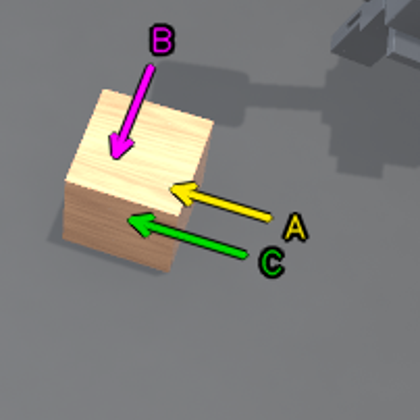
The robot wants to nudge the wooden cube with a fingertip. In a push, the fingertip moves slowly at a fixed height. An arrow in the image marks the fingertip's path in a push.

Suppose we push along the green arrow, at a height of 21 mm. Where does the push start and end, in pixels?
From (243, 255) to (132, 220)

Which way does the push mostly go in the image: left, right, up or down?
left

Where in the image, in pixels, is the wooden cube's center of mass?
(136, 181)

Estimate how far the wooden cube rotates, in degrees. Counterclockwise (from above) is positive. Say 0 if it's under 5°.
-31
